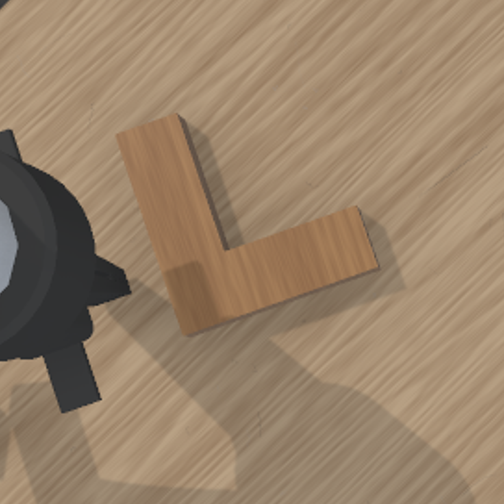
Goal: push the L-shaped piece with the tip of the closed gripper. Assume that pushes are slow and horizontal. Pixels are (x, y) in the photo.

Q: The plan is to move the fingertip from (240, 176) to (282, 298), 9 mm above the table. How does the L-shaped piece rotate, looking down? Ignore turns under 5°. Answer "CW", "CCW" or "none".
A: CW

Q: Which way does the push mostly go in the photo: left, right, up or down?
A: down
